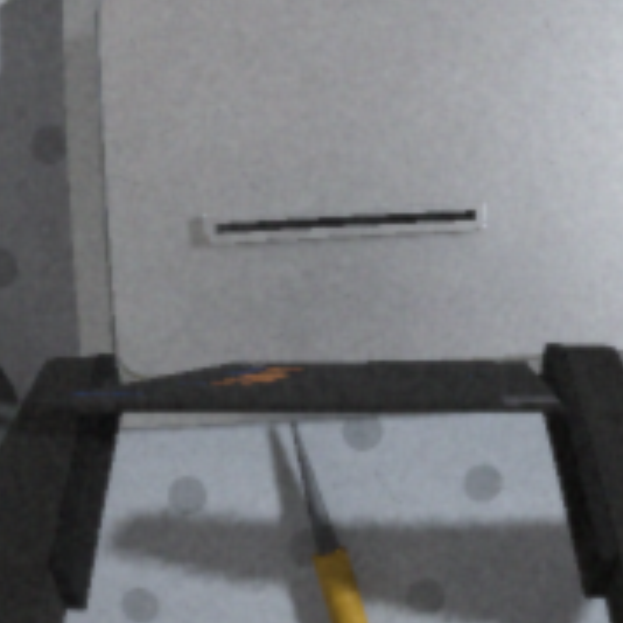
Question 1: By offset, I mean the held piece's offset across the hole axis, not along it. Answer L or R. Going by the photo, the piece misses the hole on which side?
R
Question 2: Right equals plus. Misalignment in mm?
5.2 mm
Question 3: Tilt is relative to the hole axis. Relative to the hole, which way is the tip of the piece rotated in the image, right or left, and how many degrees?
Right, 9 degrees
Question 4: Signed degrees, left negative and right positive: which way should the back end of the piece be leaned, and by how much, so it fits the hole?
+9°
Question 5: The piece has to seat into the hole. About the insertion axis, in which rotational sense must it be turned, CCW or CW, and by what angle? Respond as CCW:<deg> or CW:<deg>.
CCW:2
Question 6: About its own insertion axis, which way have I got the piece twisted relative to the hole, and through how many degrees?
Clockwise, through 2 degrees.
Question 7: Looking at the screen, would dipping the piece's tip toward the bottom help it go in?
No
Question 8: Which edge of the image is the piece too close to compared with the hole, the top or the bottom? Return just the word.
bottom
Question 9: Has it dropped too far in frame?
Yes
